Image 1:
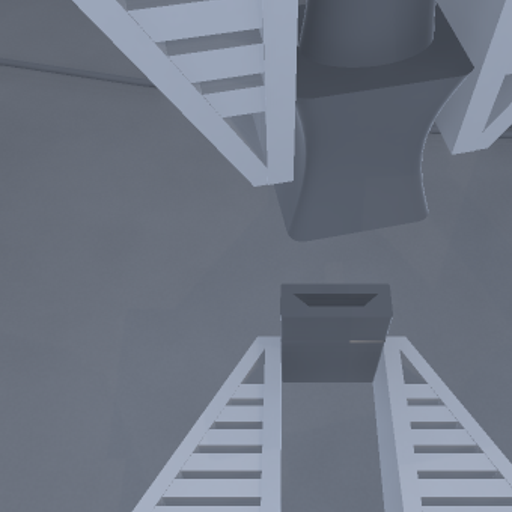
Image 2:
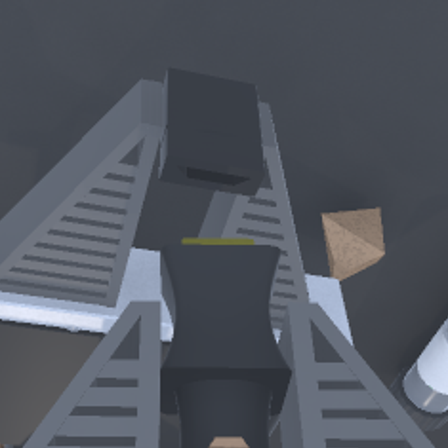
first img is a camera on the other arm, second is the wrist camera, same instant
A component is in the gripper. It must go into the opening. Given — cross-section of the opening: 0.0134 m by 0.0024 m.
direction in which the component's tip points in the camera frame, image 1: [0.00, 0.49, 0.87]
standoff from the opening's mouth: 16.0 mm
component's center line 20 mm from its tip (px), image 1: [359, 97]
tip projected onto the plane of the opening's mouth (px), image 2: [214, 168]
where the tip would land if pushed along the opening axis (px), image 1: [334, 289]

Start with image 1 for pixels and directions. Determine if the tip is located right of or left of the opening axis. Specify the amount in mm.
left, 0.4 mm

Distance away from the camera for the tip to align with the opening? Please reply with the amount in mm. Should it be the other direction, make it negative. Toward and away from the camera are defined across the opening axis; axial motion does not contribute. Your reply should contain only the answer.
-1.9
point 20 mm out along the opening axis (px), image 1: [347, 212]
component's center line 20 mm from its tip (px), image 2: [221, 351]
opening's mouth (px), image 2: [212, 176]
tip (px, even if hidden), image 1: [343, 221]
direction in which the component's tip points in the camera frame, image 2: [0.00, -0.81, 0.58]
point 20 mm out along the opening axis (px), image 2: [215, 268]
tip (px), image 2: [217, 241]
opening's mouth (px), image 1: [335, 300]
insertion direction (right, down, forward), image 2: [0.00, -0.80, 0.59]

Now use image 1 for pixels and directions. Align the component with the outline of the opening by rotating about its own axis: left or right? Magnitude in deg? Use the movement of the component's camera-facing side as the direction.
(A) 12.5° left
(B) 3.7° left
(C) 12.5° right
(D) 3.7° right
A

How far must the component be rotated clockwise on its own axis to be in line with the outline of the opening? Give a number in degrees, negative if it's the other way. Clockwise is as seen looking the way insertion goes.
12.5

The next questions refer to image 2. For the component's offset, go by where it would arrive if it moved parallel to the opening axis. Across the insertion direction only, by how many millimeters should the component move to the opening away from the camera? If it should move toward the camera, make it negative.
+1.9 mm
